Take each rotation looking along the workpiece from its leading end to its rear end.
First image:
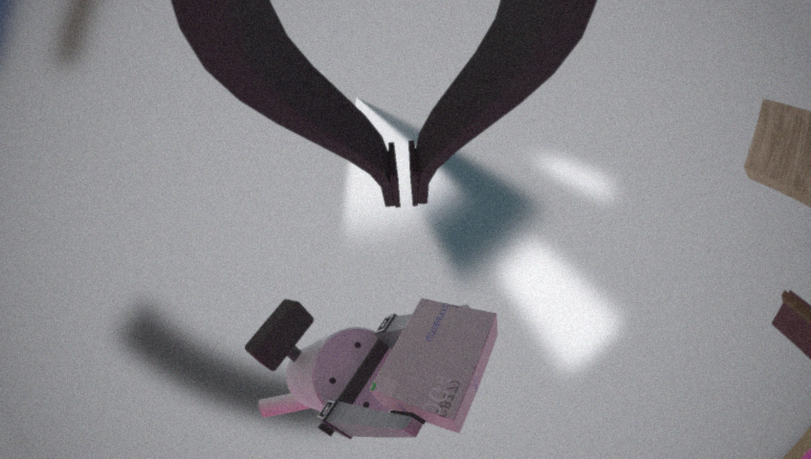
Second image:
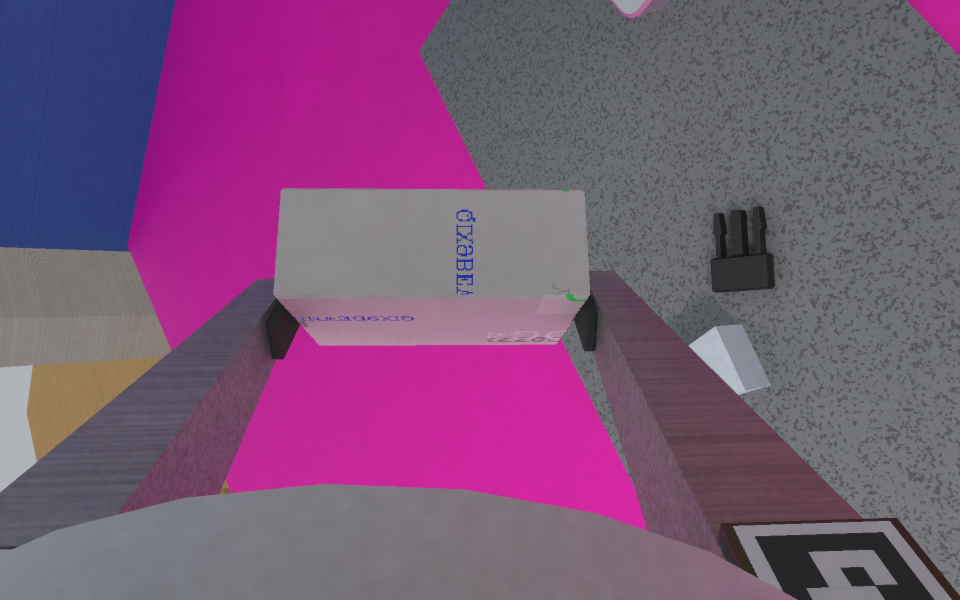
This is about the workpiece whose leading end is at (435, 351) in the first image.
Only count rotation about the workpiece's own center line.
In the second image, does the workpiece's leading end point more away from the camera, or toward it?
away

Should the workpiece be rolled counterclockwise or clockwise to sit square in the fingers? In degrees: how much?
2° clockwise

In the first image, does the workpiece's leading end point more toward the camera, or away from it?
toward
